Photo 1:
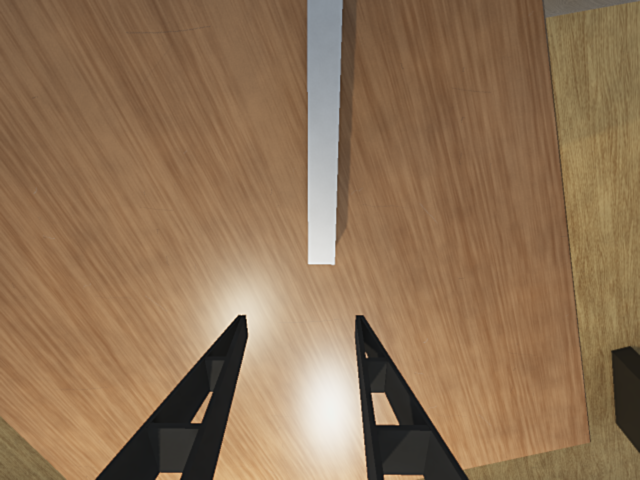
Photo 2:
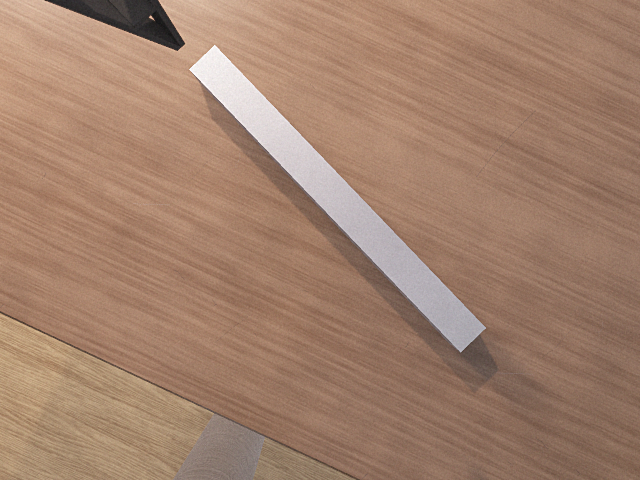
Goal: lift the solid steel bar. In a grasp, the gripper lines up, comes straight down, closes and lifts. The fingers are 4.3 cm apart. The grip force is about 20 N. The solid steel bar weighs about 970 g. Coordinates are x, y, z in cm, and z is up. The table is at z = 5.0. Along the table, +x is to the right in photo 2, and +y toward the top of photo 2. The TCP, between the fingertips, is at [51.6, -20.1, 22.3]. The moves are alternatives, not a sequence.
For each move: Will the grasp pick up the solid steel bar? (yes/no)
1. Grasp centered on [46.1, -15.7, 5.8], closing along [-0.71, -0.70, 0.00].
no
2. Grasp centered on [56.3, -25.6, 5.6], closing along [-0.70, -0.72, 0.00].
yes
